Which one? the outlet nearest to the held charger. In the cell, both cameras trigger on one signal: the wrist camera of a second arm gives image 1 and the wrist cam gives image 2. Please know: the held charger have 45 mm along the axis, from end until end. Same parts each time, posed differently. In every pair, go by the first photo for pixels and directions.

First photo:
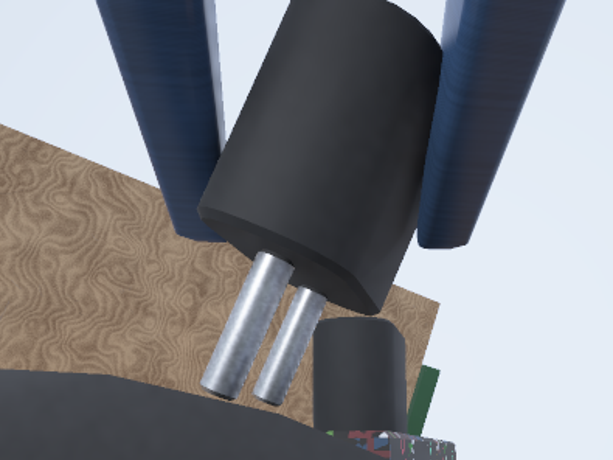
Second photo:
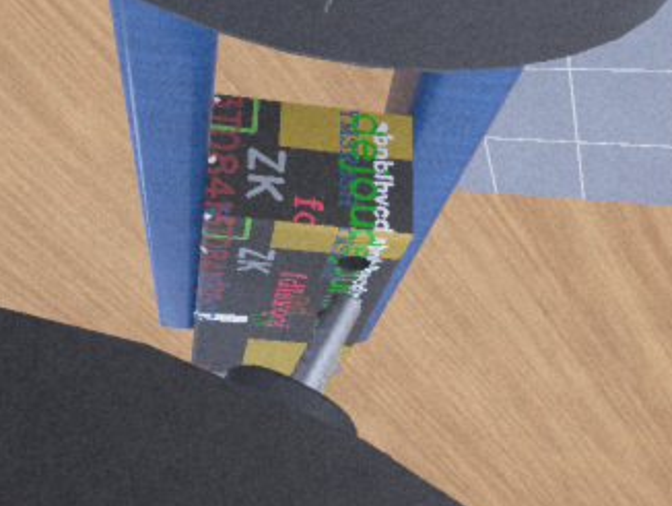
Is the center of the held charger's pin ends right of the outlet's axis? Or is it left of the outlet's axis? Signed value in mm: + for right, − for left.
0.7

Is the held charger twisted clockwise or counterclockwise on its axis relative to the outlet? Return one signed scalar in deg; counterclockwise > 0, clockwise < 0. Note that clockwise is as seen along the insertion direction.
2

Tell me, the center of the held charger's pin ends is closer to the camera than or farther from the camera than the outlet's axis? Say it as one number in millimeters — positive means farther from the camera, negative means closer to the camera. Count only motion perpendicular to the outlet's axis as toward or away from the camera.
1.8

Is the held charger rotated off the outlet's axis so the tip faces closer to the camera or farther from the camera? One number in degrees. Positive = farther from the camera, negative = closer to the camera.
9
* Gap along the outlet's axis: 4.9 mm

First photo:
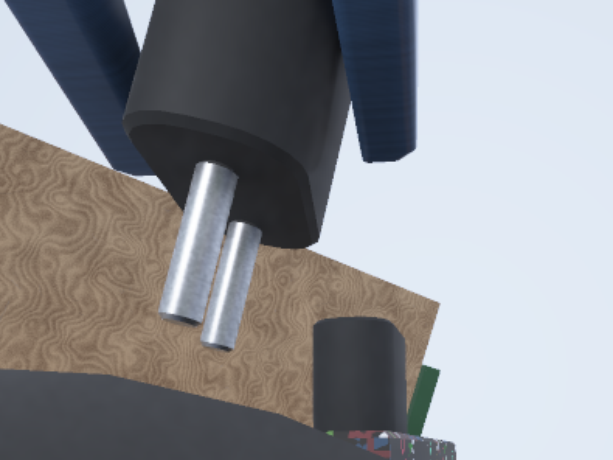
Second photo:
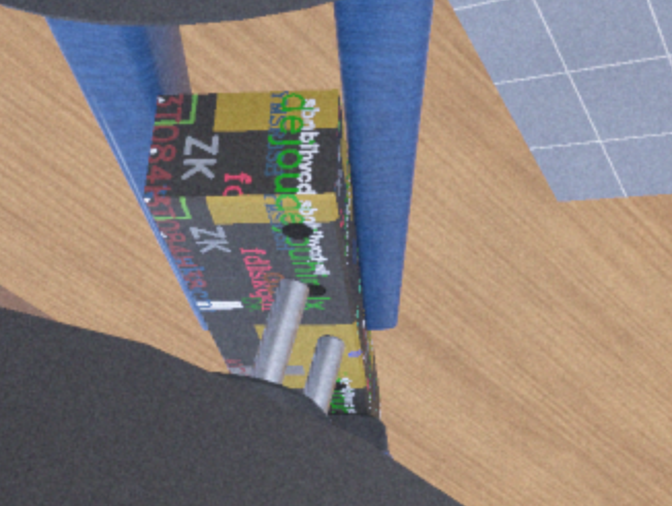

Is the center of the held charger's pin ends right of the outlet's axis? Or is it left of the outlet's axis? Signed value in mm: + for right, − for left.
-4.4

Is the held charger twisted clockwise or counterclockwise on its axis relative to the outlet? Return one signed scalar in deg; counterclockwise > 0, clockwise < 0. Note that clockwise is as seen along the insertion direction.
11

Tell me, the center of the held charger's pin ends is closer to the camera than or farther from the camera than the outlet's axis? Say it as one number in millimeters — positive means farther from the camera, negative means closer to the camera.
-4.2
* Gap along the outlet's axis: 11.6 mm

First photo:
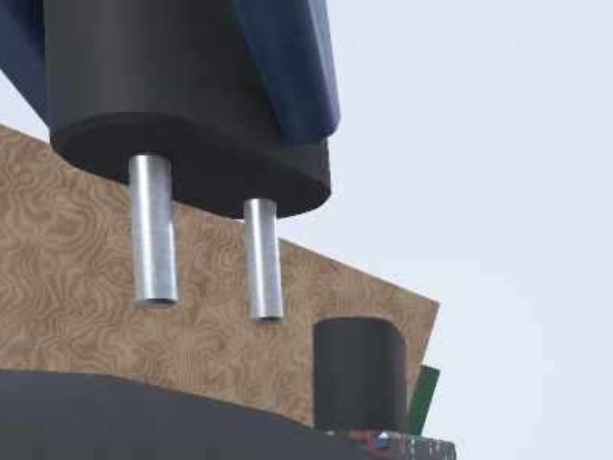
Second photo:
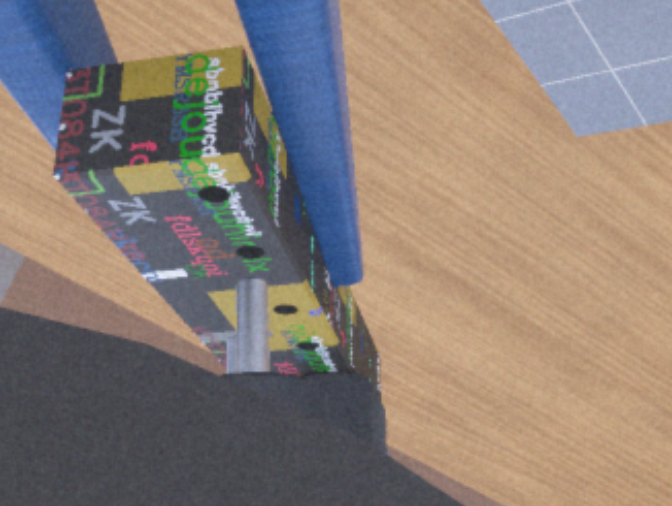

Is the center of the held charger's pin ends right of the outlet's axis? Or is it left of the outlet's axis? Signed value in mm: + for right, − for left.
-2.4

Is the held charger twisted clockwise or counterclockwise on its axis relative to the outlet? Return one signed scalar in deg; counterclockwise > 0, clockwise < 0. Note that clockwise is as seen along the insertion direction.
-21

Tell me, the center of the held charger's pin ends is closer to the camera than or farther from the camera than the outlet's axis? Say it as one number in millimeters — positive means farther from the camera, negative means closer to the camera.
0.7

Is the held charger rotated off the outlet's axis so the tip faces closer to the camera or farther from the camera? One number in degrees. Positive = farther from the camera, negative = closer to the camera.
1
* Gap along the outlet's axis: 15.2 mm

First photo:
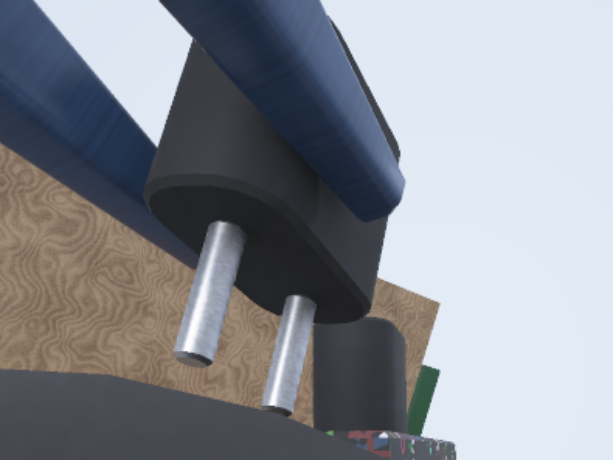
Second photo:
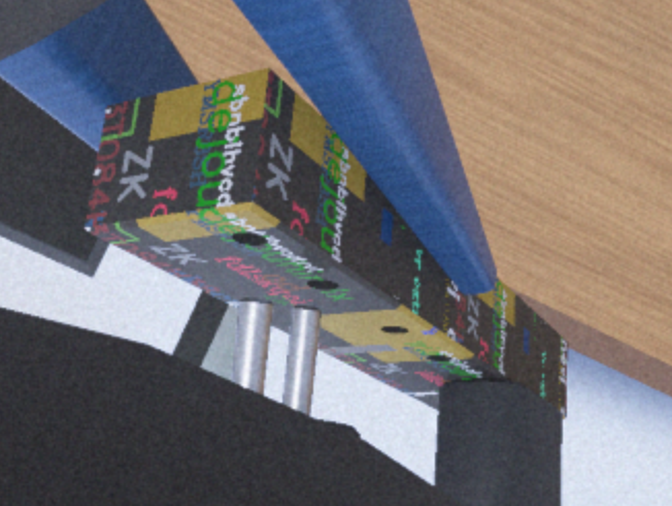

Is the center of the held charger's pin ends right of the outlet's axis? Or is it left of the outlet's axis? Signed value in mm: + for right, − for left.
0.0

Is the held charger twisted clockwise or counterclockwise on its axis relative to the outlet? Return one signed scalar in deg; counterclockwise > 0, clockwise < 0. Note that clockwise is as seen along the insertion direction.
-13

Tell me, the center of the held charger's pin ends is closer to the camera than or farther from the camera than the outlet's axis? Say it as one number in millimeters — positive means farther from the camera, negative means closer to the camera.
0.0

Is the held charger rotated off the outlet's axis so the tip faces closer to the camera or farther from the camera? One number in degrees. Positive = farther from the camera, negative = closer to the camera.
-10
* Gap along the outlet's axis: 5.8 mm

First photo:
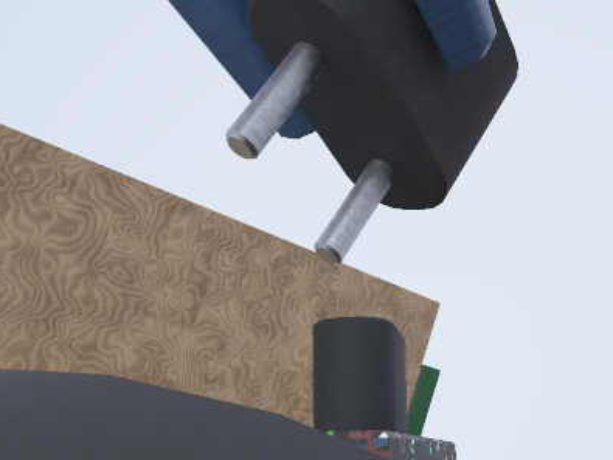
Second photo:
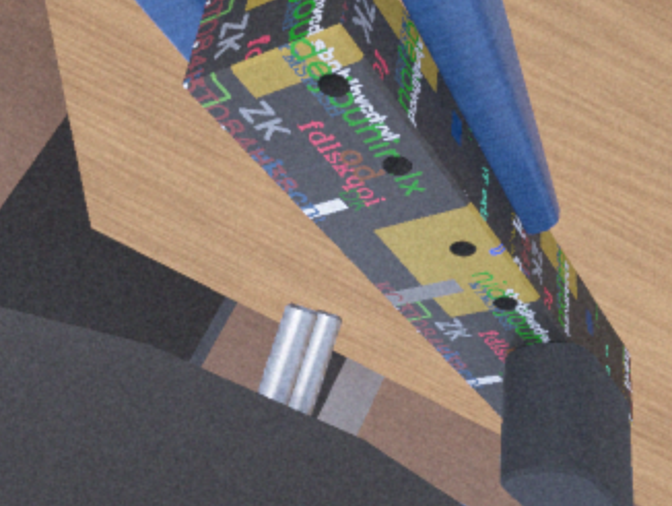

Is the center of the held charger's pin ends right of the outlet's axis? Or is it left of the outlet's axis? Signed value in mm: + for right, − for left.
5.9

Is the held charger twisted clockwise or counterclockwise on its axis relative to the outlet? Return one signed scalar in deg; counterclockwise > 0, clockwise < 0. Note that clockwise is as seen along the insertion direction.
-29

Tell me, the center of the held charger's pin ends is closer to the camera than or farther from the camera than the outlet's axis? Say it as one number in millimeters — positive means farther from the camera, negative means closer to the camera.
0.3

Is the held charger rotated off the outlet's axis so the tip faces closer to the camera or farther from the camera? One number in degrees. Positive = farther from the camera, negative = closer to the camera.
-11
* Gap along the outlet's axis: 29.6 mm
